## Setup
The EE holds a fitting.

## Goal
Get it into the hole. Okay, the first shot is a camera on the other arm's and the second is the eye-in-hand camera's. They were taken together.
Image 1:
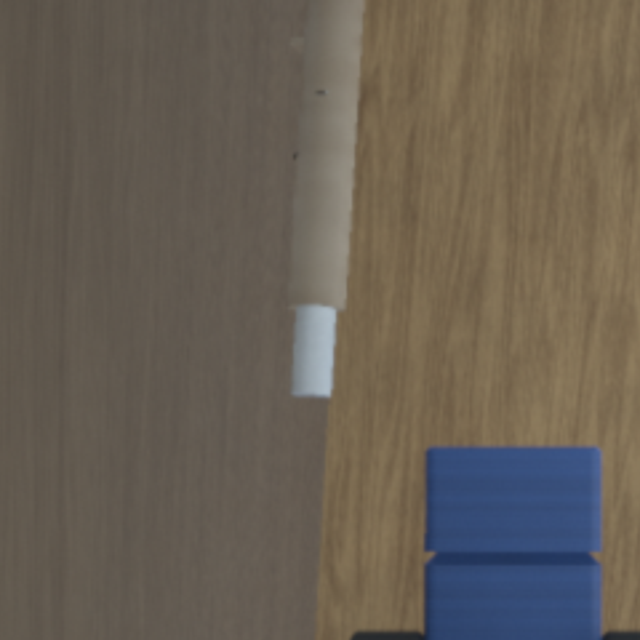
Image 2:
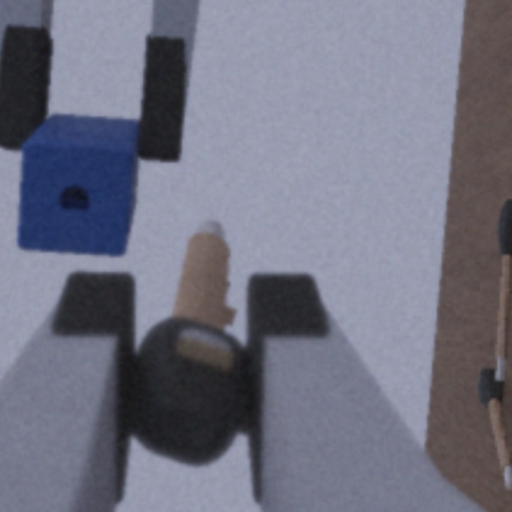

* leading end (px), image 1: [310, 395]
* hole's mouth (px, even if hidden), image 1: [513, 450]
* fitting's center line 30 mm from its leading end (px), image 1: [329, 94]
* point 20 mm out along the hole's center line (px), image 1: [513, 244]
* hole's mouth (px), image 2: [74, 200]
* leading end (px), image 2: [210, 233]
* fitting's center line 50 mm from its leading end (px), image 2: [194, 350]
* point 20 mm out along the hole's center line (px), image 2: [59, 231]
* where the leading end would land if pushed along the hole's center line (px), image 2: [210, 224]
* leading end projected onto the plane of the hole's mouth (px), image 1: [310, 451]

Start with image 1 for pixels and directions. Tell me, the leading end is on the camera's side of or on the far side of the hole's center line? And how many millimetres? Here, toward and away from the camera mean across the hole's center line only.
far side, 3.7 mm

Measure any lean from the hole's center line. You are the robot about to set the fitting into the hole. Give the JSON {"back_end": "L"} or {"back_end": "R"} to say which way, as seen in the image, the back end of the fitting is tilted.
{"back_end": "R"}

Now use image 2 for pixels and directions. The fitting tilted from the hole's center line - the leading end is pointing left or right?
right

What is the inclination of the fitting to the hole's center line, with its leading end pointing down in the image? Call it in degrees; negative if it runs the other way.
-0.5
